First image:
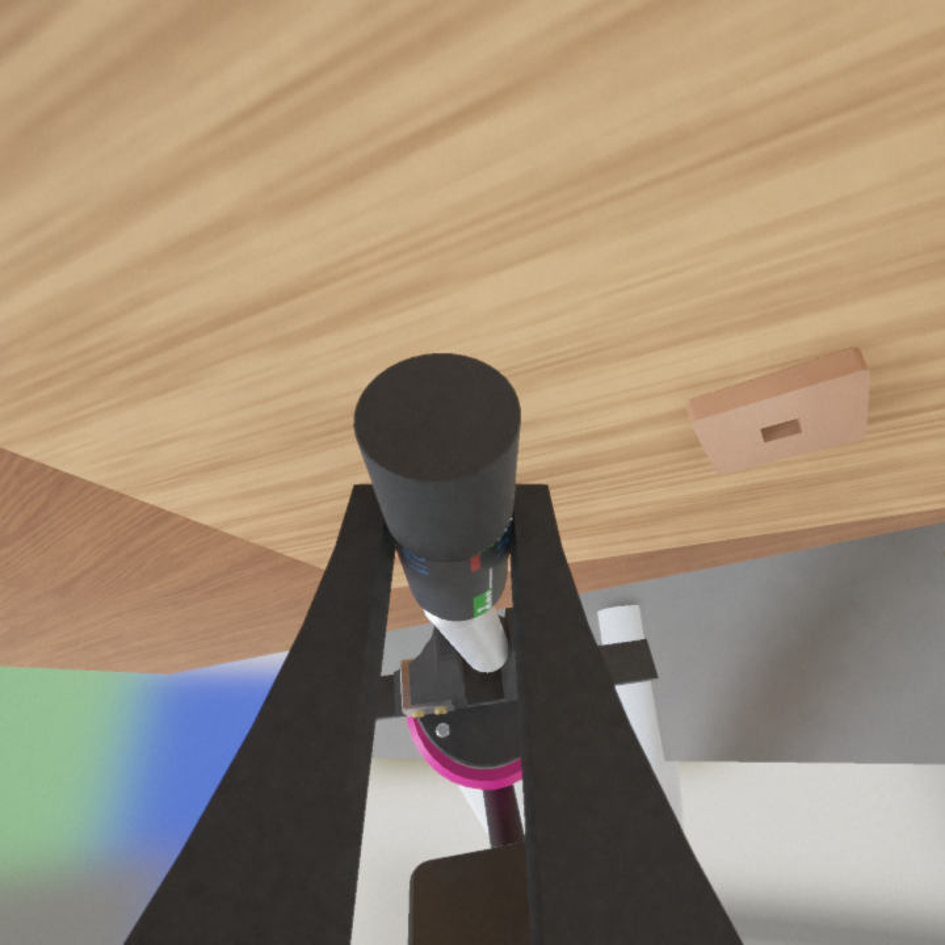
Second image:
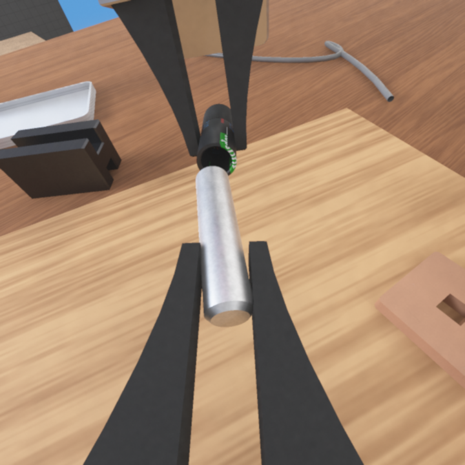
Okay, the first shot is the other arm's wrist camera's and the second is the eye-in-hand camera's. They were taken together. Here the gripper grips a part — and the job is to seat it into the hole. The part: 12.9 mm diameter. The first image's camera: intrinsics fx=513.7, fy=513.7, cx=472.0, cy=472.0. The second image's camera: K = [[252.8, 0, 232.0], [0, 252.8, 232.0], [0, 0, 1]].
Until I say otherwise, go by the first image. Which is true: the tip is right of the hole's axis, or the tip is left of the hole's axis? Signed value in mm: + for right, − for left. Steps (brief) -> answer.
Tip at (452, 592), hole at (457, 571)
Gap along the axis ≈ 11.2 mm
Pushed straight in, it lands at (448, 570)
Its miss has a component of 8.6 px left
Scale that way ≈ 5.8 px/mm
Offset = 8.6 / 5.8 = 1.5 mm
So: -1.5
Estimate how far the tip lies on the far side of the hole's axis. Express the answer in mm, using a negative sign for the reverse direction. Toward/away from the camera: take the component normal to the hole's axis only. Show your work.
The first image: tip at (452, 592), hole at (457, 571)
The second image: tip at (211, 178), hole at (216, 161)
Let g be the gap along the axis, d the offset away from the first image's camera, and s the offset to the right in the first image
s ≈ -1.5 mm
In the first image it looks 3.7 mm out along the axis: 0.37 g - 0.93 d - 0.02 s = 3.7
In the second image it looks 6.3 mm out along the axis: 0.51 g + 0.86 d - 0.08 s = 6.3
Solving: g = 11.2 mm, d = 0.5 mm
So: 0.5
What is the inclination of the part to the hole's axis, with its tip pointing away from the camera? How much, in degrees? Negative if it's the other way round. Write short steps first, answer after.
Tip at (452, 592)
50 mm back along its center line: (483, 644)
If it were straight, that would be at (462, 655)
The difference has a component of 7.5 px farther from the camera
At about 3.74 px/mm, that's 7.5 / 3.74 = 2.0 mm
Its tail end leans asin(2.0 / 50) = 2° that way, so its tip points closer to the camera
So: -2
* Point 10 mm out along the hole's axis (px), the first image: (460, 591)
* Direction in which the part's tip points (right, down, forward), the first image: [-0.14, -0.48, -0.86]
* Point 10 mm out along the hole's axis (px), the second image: (215, 175)
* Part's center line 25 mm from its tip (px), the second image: (217, 223)
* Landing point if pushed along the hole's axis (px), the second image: (213, 163)
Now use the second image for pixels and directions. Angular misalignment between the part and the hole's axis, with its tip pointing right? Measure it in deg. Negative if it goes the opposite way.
-7
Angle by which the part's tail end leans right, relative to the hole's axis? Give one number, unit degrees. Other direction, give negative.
7
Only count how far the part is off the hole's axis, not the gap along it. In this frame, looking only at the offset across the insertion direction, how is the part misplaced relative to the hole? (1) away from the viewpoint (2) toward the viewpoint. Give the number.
1
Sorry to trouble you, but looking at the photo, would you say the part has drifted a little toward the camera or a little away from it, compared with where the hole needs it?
away
